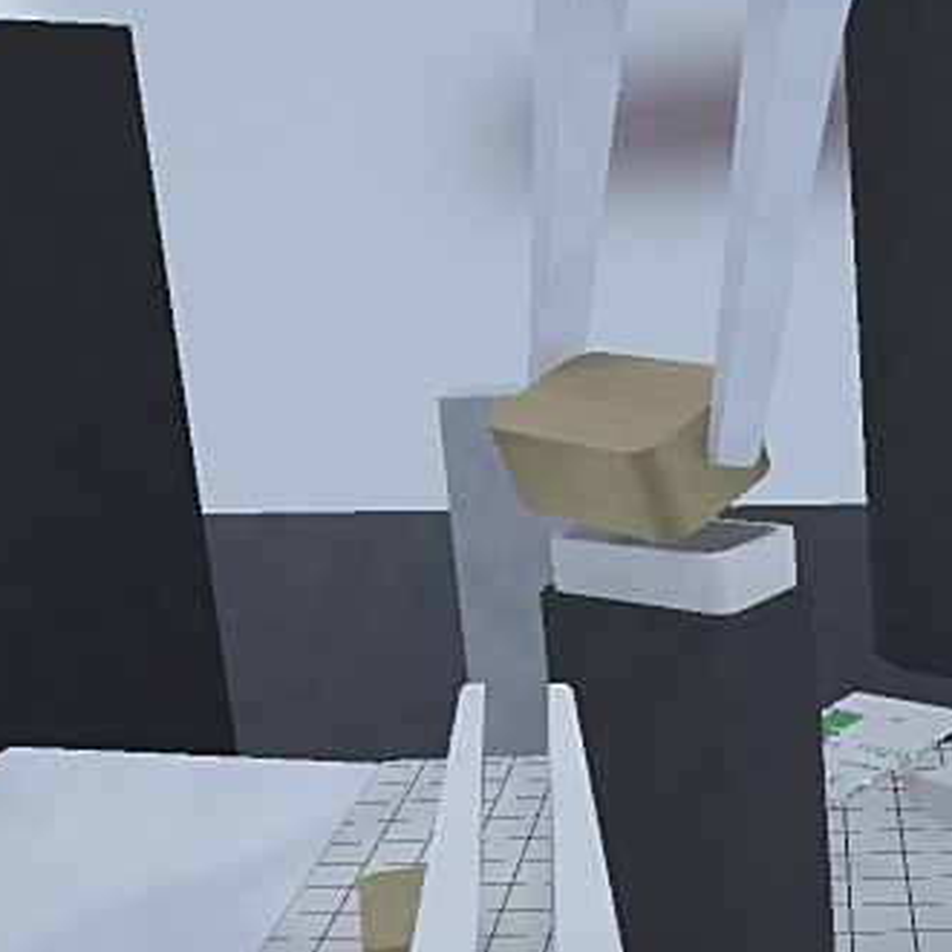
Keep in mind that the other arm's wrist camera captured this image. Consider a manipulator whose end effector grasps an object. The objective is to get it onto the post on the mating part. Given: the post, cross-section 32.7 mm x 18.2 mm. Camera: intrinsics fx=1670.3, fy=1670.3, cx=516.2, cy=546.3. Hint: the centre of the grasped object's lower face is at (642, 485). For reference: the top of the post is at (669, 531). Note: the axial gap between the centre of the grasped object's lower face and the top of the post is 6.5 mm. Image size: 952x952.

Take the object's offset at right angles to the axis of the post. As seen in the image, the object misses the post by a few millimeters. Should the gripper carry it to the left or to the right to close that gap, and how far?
To the right, 3.3 mm
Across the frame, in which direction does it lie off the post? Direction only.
left
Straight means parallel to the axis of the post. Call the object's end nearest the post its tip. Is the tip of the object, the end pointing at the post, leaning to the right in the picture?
Yes
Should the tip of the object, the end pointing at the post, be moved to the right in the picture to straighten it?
No
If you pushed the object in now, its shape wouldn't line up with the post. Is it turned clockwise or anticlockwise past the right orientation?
It's turned clockwise past it.
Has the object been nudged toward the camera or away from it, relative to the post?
Away from it
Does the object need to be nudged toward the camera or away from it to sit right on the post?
Toward it
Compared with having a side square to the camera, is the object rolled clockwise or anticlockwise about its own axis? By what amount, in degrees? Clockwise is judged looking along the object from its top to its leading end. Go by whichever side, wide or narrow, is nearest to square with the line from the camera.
35° anticlockwise
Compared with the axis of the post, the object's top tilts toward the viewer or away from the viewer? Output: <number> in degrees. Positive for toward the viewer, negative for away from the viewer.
16
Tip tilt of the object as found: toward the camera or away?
As found, the tip is tilted 16° away from the camera.
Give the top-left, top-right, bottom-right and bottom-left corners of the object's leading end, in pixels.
(510, 507), (612, 431), (785, 461), (677, 549)
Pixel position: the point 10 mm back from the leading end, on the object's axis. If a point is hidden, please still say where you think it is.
(620, 426)
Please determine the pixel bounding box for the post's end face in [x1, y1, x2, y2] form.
[542, 509, 801, 558]
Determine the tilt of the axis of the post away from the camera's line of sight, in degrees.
76
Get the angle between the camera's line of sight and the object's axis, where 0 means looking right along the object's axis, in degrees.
63
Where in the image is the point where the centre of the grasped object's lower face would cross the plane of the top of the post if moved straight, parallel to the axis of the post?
(645, 529)
